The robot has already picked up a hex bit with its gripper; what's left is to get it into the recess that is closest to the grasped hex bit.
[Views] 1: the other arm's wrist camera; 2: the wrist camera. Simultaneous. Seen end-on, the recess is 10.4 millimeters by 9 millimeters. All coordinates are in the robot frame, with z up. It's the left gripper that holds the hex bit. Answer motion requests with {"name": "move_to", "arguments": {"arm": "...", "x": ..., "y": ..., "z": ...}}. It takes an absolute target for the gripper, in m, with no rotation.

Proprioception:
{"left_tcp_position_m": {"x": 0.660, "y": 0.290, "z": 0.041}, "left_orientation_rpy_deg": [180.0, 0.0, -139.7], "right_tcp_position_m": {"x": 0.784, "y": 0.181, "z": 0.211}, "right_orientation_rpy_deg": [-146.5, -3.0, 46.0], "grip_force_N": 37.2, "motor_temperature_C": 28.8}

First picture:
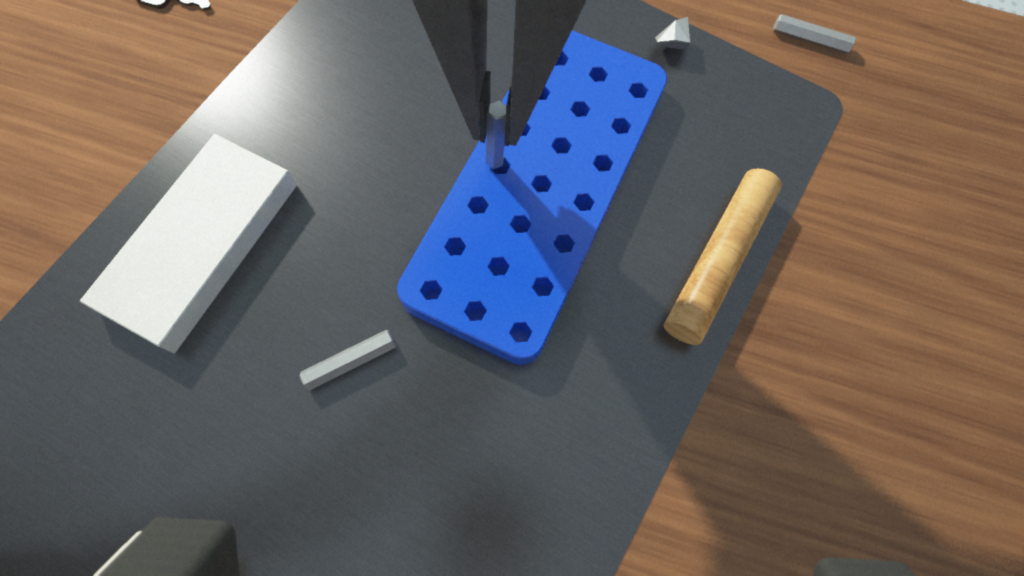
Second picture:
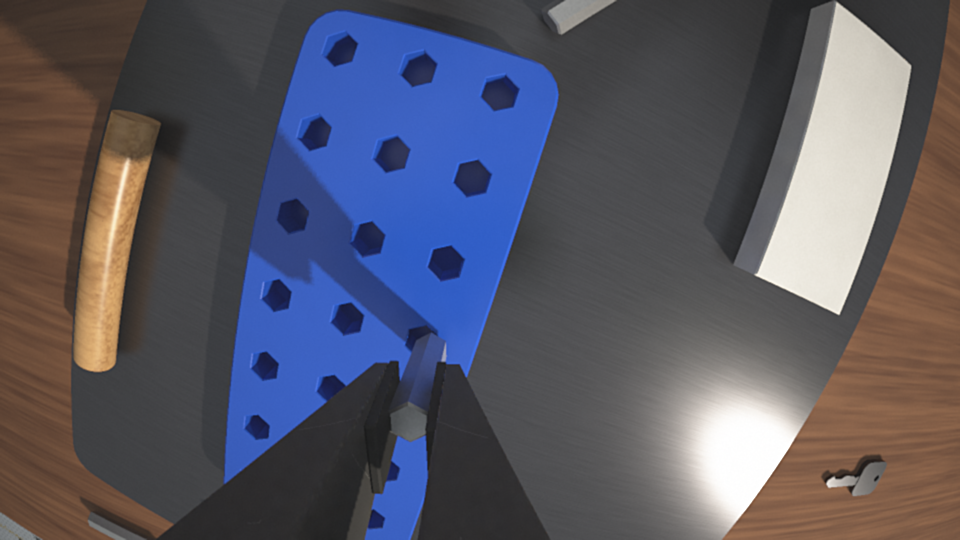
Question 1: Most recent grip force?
37.2 N

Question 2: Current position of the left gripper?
{"x": 0.660, "y": 0.290, "z": 0.041}
